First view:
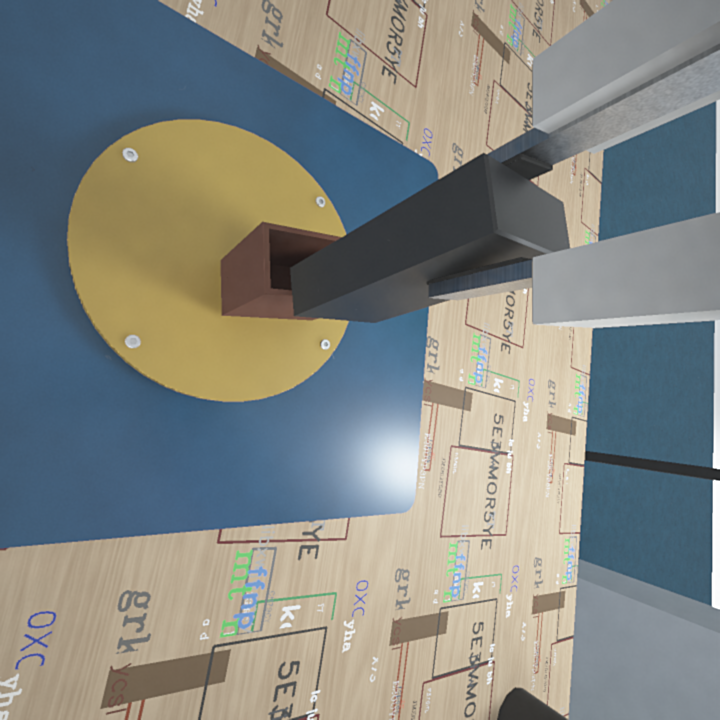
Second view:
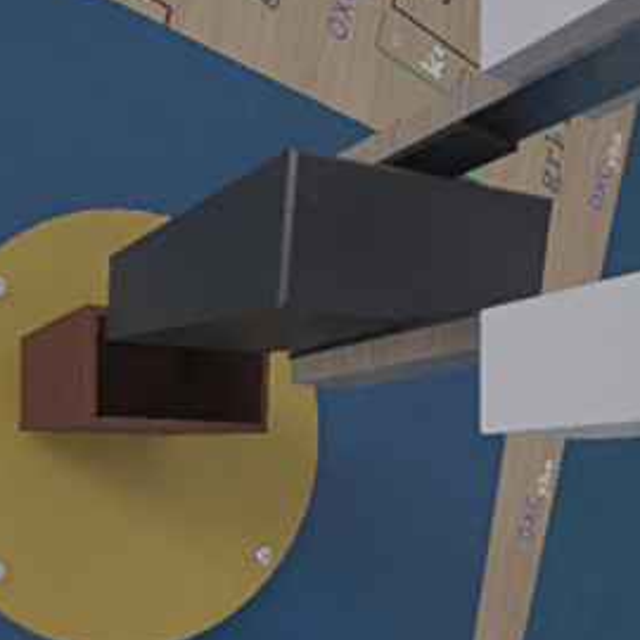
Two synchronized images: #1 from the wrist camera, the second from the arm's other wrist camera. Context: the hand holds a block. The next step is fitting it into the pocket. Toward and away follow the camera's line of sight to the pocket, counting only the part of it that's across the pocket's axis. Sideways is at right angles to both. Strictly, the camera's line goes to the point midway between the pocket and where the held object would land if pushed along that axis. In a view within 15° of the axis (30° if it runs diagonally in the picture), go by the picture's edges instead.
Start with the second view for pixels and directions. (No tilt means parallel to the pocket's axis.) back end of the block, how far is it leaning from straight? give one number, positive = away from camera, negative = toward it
-8°
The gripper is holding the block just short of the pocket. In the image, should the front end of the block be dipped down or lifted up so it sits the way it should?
down
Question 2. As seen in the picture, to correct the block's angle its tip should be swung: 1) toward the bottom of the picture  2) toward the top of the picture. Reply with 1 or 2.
1
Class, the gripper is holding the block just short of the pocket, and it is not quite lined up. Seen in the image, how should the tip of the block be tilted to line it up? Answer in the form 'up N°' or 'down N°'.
down 3°
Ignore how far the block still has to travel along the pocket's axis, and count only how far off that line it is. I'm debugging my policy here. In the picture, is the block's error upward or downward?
Upward
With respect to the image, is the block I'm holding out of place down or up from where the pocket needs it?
up
